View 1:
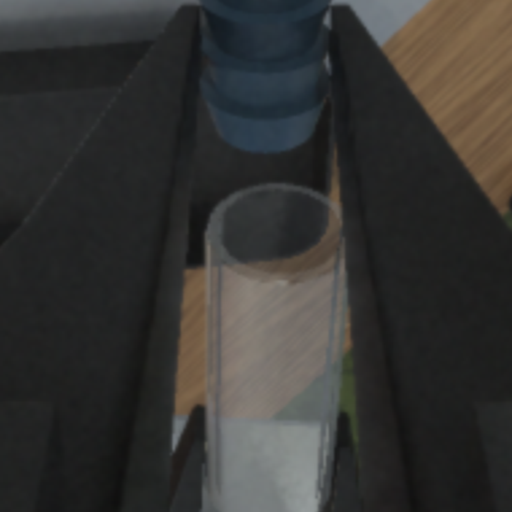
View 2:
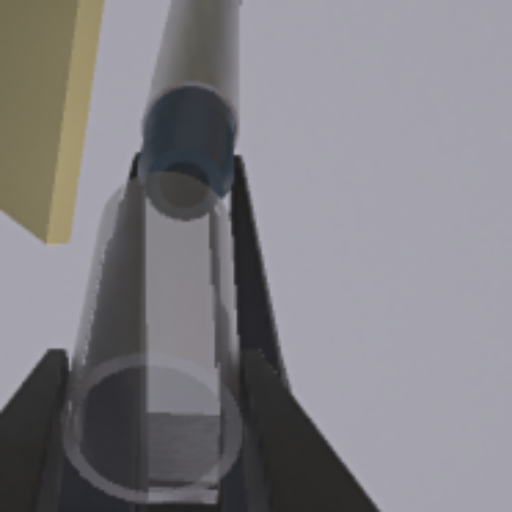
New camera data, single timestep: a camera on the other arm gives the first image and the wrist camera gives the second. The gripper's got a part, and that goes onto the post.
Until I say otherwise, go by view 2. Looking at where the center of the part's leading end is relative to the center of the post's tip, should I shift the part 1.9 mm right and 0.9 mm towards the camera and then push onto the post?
Yes. It's already straight, so go ahead.
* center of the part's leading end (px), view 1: x=280, y=229
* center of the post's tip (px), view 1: x=265, y=122
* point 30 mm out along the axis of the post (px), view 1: x=265, y=296
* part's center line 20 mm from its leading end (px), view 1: x=275, y=337
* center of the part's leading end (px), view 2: x=165, y=233
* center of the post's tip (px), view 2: x=183, y=185
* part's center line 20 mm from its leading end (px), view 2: x=160, y=297
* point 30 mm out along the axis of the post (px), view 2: x=174, y=269
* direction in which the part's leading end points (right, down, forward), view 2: [0.04, -0.49, 0.87]
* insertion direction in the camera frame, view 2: [0.07, -0.49, 0.87]
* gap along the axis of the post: 17.0 mm
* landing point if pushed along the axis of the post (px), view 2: x=171, y=188
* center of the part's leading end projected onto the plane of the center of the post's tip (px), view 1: x=281, y=125
